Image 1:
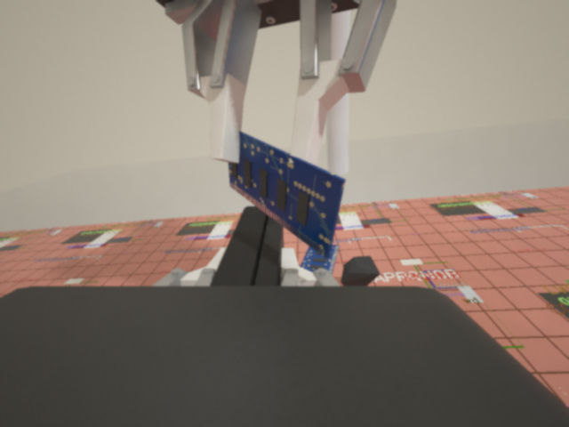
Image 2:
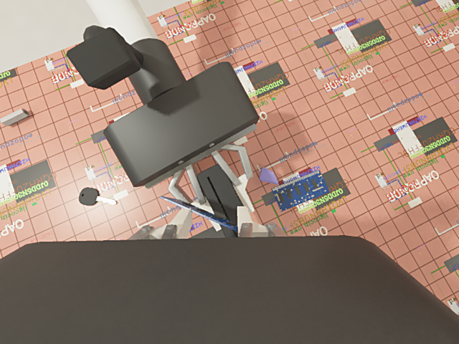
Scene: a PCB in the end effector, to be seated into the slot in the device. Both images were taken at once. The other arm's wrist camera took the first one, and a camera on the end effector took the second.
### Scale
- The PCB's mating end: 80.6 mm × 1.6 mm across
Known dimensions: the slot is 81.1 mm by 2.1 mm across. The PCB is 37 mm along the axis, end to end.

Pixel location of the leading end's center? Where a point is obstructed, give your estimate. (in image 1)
[270, 216]
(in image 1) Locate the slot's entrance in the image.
[261, 242]
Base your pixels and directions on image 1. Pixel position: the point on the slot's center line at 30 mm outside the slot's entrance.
[258, 191]
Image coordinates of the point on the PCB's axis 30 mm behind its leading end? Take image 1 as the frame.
[271, 161]
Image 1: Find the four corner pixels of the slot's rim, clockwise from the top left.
[266, 213], [269, 213], [252, 293], [247, 293]
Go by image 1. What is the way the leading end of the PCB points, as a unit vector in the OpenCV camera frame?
[-0.06, 0.83, 0.56]
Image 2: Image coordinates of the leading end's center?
[217, 216]
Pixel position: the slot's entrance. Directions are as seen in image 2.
[225, 213]
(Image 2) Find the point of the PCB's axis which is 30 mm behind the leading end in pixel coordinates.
[207, 216]
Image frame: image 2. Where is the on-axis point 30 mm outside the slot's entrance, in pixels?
[221, 215]
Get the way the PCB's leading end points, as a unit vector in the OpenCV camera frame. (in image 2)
[0.20, 0.20, 0.96]
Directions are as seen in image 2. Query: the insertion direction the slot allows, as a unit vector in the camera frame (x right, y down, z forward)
[0.09, 0.11, 0.99]
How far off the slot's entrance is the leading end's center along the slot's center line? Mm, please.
16.8 mm
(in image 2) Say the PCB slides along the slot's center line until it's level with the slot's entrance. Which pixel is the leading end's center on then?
[220, 215]
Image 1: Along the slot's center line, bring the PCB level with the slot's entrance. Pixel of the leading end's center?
[271, 243]
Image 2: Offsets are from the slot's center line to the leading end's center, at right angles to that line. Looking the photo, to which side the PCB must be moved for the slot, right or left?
Right
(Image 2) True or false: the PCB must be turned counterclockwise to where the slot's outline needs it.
False
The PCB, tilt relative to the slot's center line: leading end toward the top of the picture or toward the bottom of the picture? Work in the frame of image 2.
down
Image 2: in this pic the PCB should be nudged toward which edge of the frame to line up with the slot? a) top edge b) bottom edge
a
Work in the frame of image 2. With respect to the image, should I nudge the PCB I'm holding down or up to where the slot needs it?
up
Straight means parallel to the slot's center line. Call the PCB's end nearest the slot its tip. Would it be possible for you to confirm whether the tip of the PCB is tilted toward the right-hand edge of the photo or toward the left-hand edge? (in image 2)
It is tilted toward the right-hand edge.
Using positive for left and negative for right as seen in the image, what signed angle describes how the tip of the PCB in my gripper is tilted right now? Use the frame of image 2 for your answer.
-7°
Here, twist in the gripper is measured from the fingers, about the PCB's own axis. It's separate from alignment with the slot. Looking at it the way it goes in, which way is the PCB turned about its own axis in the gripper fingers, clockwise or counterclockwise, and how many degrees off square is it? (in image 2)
24° clockwise
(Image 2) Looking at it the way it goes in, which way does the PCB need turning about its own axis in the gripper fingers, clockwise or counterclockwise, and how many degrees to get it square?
24° counterclockwise
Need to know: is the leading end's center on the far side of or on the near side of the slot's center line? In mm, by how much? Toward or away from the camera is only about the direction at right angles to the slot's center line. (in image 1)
near side, 1.2 mm
